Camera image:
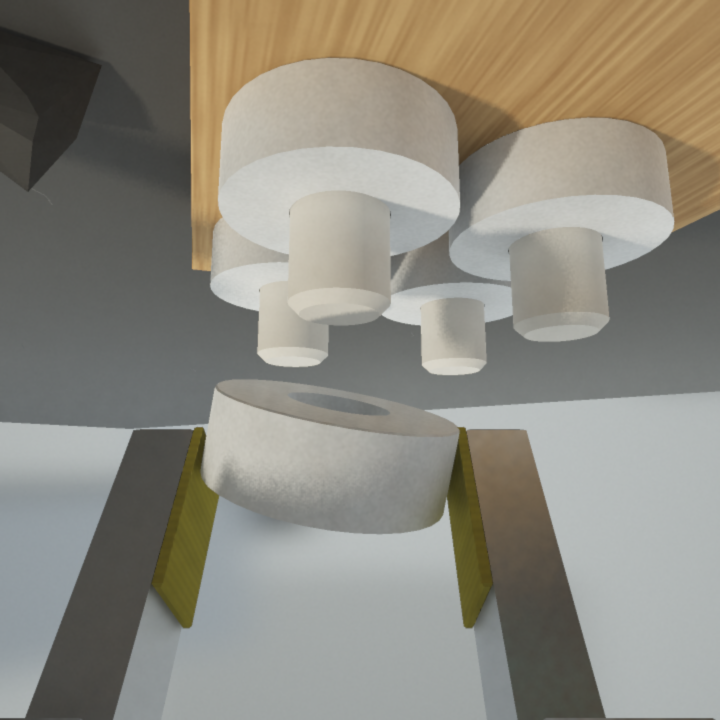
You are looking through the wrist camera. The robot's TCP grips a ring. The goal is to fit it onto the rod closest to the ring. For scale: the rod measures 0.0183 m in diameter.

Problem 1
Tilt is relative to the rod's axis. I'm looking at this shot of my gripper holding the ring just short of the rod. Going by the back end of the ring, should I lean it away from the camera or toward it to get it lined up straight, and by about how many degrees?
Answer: Toward the camera, 14°
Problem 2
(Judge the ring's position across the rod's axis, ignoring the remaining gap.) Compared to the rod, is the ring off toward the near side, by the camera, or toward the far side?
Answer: Toward the far side, 4.2 mm.
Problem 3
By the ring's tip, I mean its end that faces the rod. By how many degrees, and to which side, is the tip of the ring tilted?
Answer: 10° to the right
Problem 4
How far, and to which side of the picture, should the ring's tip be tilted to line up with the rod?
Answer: 10° to the left
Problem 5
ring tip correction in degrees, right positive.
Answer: -10
